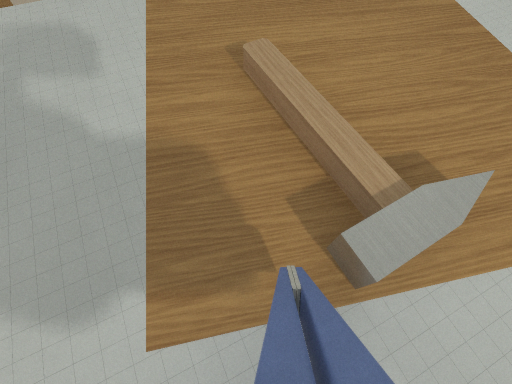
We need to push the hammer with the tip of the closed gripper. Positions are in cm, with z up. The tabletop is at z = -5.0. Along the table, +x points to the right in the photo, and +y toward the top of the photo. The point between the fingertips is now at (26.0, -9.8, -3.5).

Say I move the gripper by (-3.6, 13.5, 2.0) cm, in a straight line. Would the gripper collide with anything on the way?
No

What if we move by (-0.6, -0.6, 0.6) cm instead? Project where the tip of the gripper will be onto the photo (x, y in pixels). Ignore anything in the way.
(279, 291)

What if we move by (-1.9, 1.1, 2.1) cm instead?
(248, 242)

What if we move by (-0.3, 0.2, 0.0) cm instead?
(283, 273)
